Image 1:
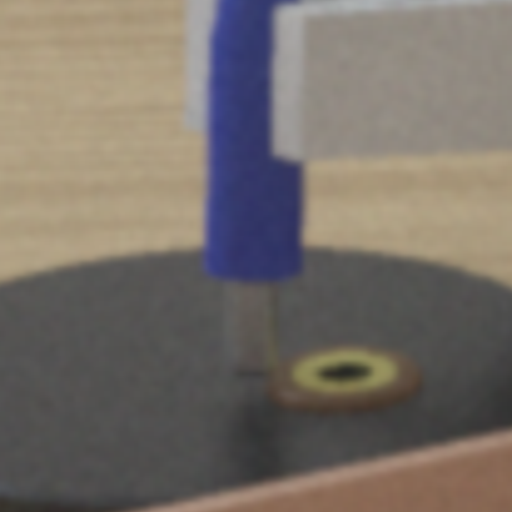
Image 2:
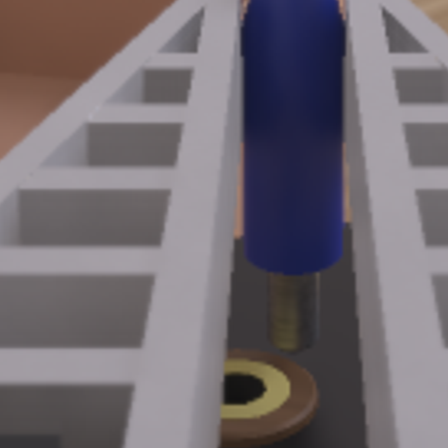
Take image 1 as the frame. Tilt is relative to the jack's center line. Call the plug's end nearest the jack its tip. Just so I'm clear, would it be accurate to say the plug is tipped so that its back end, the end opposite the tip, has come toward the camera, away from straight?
No
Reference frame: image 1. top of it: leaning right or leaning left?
right
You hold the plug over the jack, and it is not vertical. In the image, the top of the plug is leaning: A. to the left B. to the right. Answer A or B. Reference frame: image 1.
B
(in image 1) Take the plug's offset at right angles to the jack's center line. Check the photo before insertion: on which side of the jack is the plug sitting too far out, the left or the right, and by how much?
The left, 9.8 mm
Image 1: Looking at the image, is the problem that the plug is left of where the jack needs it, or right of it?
It's left of it.
